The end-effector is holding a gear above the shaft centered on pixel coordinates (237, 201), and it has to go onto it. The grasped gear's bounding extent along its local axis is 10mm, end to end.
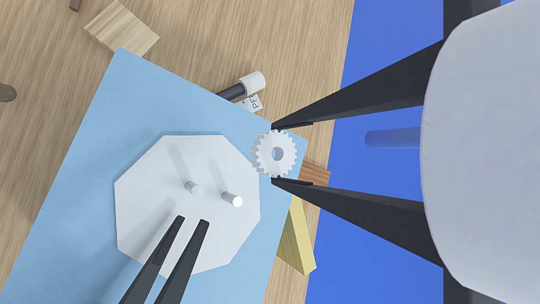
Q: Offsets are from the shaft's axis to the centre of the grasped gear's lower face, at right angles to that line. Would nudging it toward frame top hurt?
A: Yes
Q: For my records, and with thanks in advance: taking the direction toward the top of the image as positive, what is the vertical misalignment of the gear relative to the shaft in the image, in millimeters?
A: +38.6 mm
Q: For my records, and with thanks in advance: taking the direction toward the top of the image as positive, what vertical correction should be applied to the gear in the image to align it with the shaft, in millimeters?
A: -38.6 mm
